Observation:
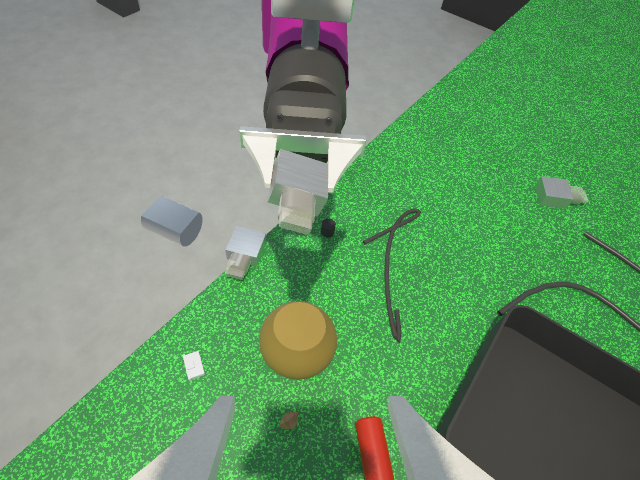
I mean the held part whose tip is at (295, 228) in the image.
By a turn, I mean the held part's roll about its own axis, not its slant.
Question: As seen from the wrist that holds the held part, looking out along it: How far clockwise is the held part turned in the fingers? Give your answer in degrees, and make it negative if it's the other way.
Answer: -17
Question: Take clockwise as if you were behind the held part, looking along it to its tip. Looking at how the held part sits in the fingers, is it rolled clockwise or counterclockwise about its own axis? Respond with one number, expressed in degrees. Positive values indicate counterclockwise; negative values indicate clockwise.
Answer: 17
